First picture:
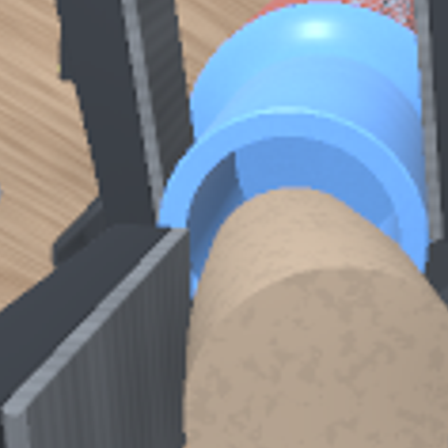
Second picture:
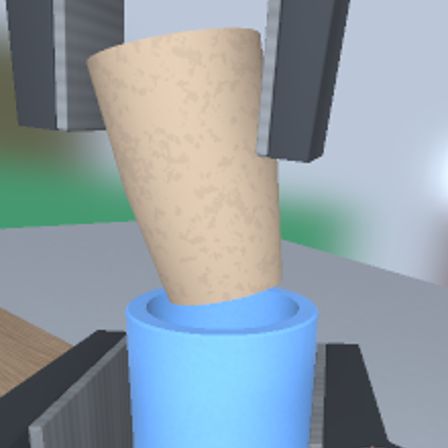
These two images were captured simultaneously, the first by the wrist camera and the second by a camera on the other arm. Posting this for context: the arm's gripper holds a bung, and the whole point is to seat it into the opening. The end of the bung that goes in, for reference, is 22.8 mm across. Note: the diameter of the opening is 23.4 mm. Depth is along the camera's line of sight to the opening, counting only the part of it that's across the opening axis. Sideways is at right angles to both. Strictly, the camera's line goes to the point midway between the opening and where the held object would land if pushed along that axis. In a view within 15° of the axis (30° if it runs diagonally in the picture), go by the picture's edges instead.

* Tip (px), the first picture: (293, 267)
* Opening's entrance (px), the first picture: (293, 241)
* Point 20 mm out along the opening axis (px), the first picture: (269, 308)
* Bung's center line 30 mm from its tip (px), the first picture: (329, 385)
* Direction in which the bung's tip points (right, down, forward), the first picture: [-0.23, -0.33, 0.91]
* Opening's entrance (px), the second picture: (223, 305)
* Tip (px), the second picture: (226, 288)
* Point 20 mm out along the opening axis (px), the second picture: (223, 170)
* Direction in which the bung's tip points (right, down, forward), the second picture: [0.17, 0.93, 0.33]
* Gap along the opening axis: 2.1 mm
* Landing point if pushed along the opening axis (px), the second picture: (226, 301)
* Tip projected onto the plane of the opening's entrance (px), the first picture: (295, 261)
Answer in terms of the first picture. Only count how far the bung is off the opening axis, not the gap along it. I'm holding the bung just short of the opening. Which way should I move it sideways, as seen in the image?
Left.
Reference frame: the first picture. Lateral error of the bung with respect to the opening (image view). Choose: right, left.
Right
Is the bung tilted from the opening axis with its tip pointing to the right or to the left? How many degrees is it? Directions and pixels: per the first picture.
Left, 12°
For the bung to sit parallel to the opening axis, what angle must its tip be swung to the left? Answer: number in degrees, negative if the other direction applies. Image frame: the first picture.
-12
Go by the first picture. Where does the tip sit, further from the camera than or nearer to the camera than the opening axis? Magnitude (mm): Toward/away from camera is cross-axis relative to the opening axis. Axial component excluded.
Further, 2.1 mm
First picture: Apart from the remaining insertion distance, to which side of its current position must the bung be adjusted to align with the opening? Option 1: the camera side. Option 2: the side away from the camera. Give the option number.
1
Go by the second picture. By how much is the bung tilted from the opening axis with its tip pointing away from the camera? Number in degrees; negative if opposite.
-3
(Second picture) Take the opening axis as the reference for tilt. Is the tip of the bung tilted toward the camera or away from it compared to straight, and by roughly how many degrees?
Toward the camera, 3°
